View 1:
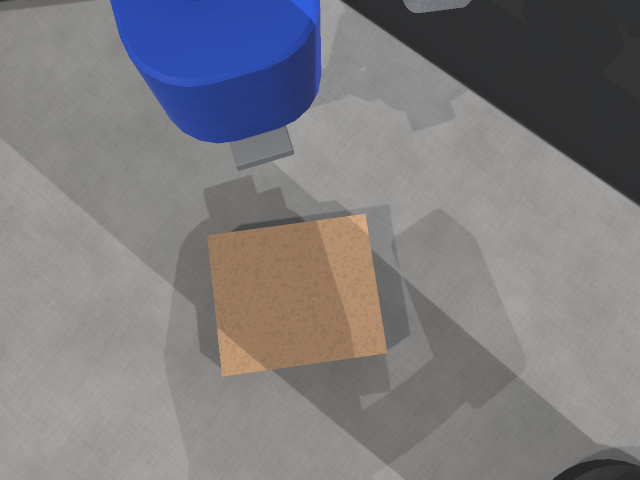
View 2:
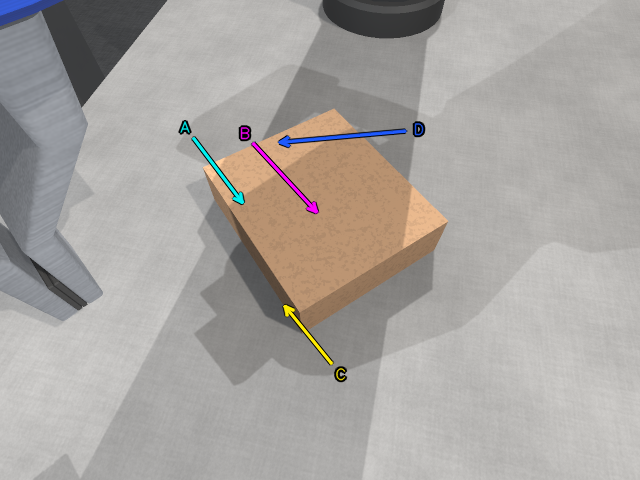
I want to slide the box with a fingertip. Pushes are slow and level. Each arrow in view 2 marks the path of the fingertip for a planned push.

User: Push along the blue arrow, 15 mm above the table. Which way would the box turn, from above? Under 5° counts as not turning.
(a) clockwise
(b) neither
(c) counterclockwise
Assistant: c
